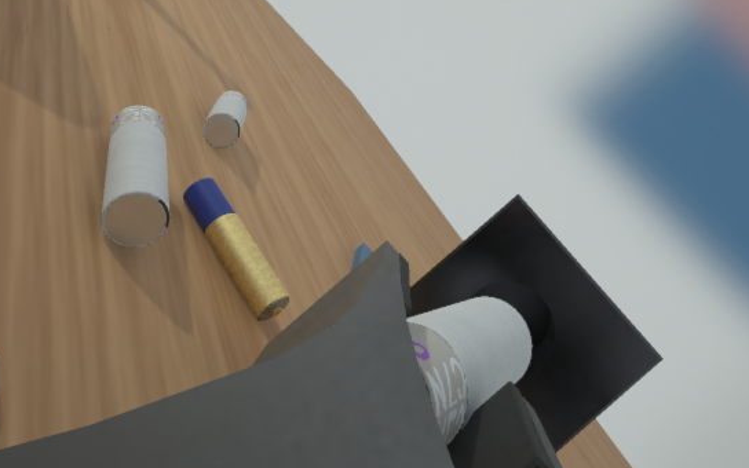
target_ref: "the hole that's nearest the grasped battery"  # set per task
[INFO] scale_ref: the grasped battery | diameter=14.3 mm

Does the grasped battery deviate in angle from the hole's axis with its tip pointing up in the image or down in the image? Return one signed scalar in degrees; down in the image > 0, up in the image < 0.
1
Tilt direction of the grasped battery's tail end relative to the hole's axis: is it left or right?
left
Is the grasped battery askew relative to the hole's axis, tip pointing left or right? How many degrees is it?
right, 11°
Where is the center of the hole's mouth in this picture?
(507, 330)
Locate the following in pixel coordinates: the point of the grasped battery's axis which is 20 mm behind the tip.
(452, 362)
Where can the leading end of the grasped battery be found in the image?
(487, 343)
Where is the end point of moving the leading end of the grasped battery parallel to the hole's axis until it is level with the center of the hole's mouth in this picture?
(491, 329)
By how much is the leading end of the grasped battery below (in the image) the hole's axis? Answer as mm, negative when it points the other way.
0
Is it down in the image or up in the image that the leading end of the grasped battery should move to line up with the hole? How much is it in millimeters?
0 mm
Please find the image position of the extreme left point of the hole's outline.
(460, 329)
